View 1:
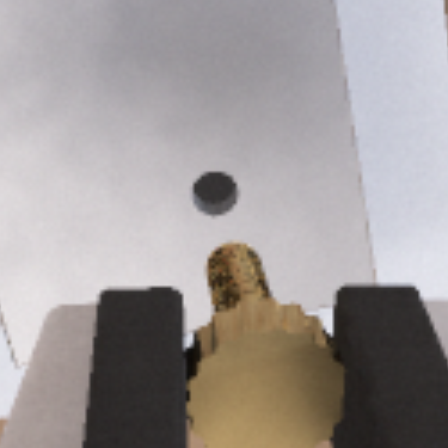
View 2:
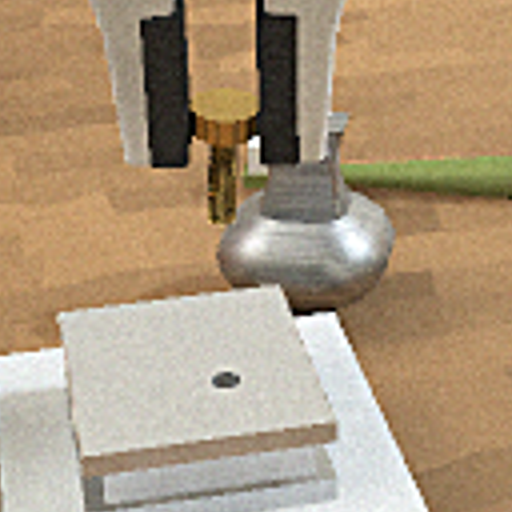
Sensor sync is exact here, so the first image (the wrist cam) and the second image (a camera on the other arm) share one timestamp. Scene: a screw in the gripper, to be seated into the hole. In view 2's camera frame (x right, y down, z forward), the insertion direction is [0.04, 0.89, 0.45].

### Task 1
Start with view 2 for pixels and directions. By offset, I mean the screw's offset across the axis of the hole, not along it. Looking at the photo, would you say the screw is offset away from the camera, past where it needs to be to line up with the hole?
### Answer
Yes

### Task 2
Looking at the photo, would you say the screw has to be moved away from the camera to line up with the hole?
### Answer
No

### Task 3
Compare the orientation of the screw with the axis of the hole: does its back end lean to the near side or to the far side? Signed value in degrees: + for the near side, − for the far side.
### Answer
+5

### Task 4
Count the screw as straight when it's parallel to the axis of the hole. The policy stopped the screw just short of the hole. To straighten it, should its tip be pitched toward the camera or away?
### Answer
Its tip should be pitched toward the camera.

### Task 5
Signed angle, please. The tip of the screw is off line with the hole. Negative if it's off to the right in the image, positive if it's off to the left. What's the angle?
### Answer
4°

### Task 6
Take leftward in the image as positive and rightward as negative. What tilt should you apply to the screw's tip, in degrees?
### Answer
-4°
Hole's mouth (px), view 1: [215, 193]
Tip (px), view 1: [232, 266]
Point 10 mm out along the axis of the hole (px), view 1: [217, 222]
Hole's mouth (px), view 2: [225, 380]
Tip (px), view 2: [221, 217]
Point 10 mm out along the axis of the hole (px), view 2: [223, 332]
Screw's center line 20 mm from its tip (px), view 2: [224, 115]
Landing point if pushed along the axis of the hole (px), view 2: [229, 370]
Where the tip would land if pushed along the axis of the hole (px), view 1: [220, 167]

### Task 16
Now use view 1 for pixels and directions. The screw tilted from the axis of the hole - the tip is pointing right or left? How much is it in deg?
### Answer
Left, 3 deg
